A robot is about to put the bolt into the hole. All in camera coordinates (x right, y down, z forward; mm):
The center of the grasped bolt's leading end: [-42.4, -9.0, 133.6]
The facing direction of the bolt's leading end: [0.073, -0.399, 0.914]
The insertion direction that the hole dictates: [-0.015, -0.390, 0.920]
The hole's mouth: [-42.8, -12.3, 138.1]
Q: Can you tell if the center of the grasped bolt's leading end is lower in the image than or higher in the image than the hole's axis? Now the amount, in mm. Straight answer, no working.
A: lower, 1.3 mm
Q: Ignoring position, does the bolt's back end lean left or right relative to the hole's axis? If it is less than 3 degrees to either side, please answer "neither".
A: left
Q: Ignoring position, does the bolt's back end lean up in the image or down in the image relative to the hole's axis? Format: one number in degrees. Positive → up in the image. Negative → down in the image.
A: -1
